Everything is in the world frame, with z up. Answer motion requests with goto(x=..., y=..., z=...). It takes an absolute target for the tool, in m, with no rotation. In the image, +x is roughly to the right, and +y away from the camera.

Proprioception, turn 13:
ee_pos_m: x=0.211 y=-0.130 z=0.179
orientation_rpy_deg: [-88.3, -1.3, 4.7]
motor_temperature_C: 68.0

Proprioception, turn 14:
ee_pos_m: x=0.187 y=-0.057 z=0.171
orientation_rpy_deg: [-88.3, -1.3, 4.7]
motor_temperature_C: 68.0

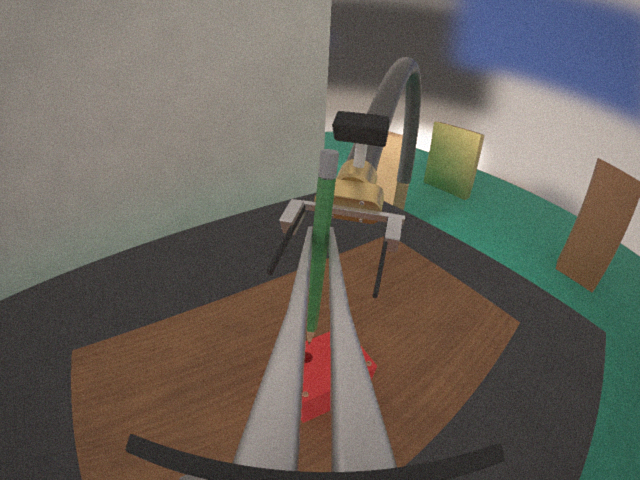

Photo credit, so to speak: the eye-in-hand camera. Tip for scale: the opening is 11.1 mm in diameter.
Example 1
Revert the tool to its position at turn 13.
goto(x=0.211, y=-0.130, z=0.179)

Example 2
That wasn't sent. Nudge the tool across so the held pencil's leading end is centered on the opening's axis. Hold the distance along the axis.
goto(x=0.184, y=-0.053, z=0.171)
